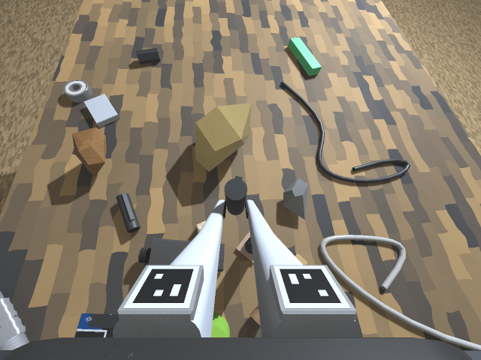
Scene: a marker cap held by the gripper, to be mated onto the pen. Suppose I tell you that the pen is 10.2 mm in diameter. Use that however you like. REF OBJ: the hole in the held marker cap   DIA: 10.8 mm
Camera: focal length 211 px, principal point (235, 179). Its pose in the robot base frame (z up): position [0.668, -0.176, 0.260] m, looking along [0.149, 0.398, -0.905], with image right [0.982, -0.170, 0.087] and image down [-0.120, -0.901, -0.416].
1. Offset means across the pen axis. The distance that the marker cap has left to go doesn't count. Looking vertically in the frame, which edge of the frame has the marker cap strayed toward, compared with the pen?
The top edge
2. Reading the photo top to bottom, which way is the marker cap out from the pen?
Toward the top
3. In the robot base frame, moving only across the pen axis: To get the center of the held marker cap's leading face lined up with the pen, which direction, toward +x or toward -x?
+x
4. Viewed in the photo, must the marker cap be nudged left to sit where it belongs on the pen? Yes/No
No
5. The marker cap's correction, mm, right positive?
26.8 mm
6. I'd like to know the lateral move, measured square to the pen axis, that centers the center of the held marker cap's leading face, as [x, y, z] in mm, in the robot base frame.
[22.9, -24.8, 0.0]
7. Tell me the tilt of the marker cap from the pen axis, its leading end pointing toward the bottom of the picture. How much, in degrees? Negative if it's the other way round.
-4
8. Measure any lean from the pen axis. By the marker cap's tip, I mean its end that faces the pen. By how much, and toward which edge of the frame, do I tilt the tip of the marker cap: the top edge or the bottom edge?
4° toward the bottom edge
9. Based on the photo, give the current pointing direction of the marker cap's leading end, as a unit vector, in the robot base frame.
[0.10, 0.05, -0.99]
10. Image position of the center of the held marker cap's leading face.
(235, 206)
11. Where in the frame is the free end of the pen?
(269, 232)
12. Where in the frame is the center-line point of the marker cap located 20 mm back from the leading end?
(235, 200)
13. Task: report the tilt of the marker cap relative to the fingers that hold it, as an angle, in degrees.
35
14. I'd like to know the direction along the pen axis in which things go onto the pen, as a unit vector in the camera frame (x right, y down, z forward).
[-0.09, 0.42, 0.91]
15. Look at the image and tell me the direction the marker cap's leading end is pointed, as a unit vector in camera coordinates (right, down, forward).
[0.00, 0.36, 0.93]
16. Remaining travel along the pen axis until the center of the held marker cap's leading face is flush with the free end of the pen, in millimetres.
Can't tell exactly at this size: probably 0 to 12 mm. A closer look would help.
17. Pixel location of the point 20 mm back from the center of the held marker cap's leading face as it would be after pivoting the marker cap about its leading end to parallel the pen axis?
(238, 198)
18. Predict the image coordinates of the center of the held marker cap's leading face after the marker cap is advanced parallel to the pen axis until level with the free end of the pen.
(235, 207)
